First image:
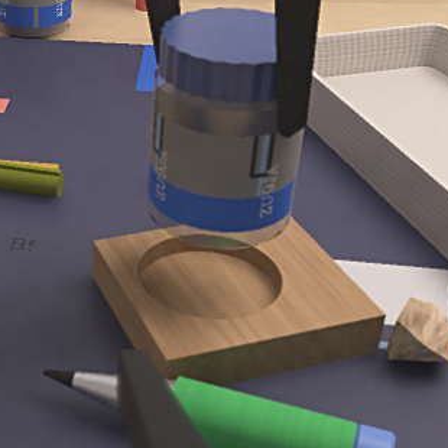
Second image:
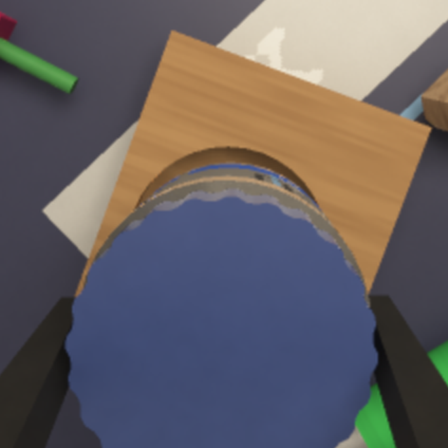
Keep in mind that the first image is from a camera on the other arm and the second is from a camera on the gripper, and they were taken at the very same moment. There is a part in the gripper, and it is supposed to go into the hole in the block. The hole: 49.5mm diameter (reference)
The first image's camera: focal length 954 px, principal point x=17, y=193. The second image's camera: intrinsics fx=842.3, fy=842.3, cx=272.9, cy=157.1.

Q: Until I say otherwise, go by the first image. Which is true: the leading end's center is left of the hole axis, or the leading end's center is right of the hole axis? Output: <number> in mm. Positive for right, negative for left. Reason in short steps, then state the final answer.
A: Leading end at x=217, y=212, hole at x=209, y=274
Gap along the axis ≈ 26.1 mm
Pushed straight in, it lands at x=210, y=276
Its miss has a component of 1.5 px right
Scale that way ≈ 2.96 px/mm
Offset = 1.5 / 2.96 = 0.5 mm
=> 0.5
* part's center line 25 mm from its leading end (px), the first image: x=224, y=146
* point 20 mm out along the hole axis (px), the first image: x=214, y=225
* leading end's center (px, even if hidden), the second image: x=230, y=269
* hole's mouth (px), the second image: x=227, y=246
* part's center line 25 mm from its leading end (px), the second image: x=228, y=293
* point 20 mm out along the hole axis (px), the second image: x=225, y=260
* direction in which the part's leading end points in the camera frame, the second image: [-0.03, -0.05, 1.00]
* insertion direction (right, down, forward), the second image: [-0.03, -0.05, 1.00]
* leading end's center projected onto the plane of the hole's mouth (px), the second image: x=232, y=249
